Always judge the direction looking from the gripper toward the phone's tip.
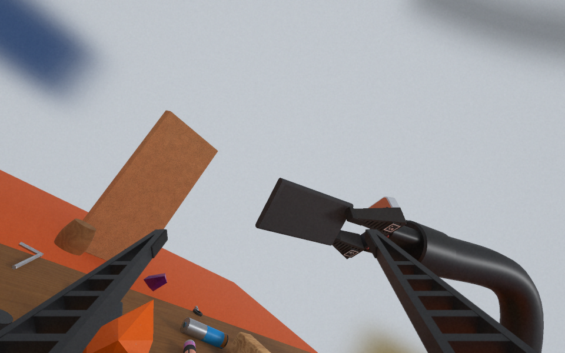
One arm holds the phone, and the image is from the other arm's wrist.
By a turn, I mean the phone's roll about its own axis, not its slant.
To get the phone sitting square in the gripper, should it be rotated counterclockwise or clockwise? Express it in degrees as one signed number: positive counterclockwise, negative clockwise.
30
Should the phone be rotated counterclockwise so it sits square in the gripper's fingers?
Yes
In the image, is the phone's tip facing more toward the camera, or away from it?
Toward
